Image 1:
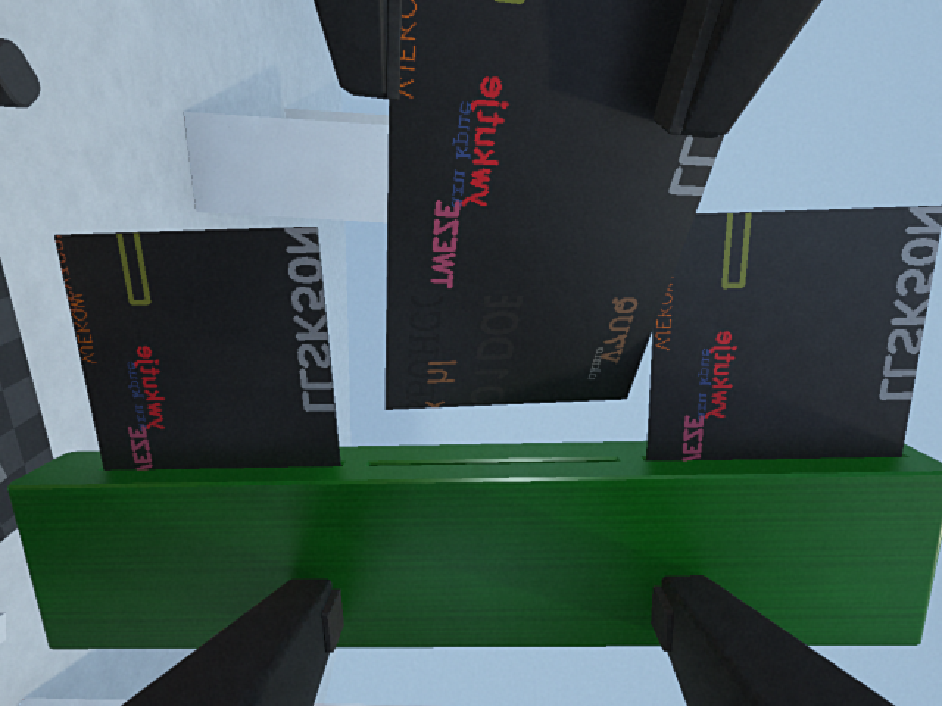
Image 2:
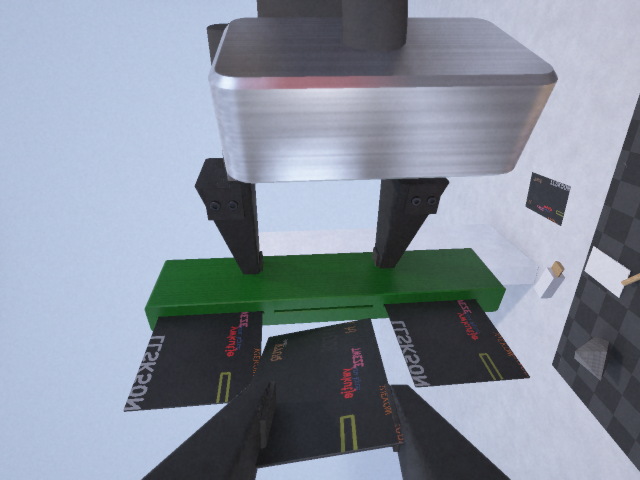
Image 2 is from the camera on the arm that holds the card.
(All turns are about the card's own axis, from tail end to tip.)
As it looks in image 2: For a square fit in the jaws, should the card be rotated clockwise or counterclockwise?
clockwise
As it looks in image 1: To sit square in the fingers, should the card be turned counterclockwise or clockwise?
clockwise
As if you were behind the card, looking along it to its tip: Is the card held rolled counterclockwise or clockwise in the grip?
counterclockwise
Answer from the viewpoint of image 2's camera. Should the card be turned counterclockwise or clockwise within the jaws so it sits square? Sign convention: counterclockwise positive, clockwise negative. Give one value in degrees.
-12.4
